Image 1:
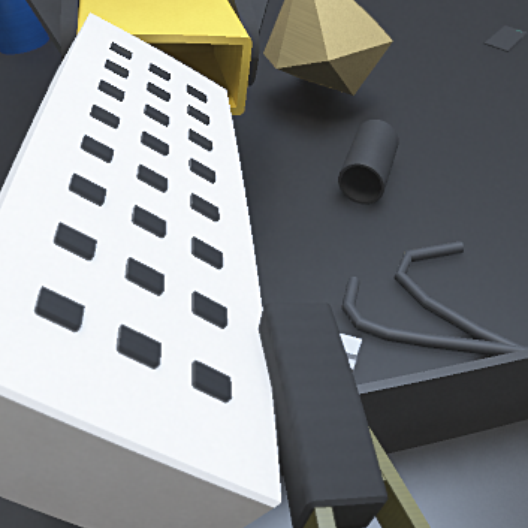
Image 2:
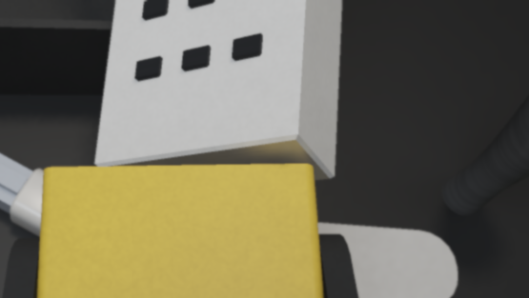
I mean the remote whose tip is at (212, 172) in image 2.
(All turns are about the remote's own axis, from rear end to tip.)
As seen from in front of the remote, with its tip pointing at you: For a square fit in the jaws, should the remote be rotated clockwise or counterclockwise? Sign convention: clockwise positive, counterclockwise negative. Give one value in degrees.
30
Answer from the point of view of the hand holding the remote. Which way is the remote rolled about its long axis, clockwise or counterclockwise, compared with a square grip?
Clockwise
